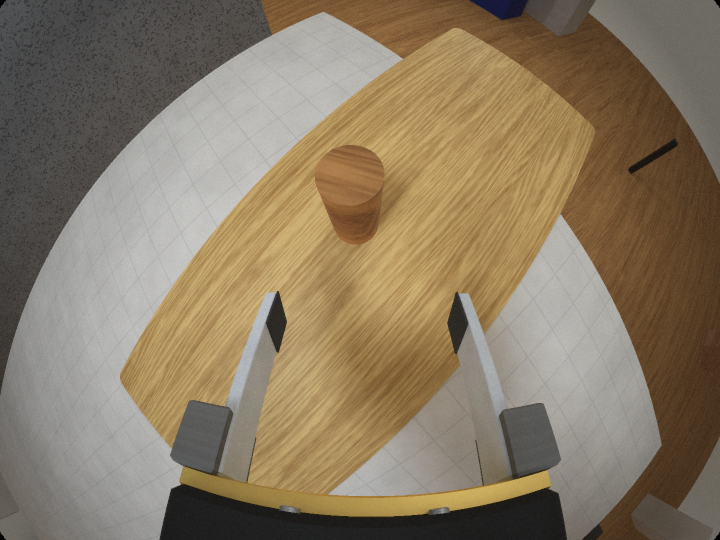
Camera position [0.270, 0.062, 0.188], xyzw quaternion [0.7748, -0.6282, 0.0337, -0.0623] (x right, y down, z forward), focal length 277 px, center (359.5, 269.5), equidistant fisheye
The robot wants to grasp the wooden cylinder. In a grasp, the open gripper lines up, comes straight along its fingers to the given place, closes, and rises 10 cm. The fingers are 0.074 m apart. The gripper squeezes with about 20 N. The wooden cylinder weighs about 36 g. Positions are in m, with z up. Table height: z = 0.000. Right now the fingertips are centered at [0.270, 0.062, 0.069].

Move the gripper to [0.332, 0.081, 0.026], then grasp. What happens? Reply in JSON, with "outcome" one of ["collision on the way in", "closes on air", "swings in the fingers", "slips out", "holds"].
{"outcome": "holds"}

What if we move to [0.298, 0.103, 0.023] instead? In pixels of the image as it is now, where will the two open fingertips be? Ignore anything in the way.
[256, 250] and [371, 249]

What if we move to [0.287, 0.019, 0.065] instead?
[386, 290] and [531, 288]

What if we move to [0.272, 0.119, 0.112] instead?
[124, 261] and [301, 259]

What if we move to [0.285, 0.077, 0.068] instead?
[260, 266] and [423, 267]
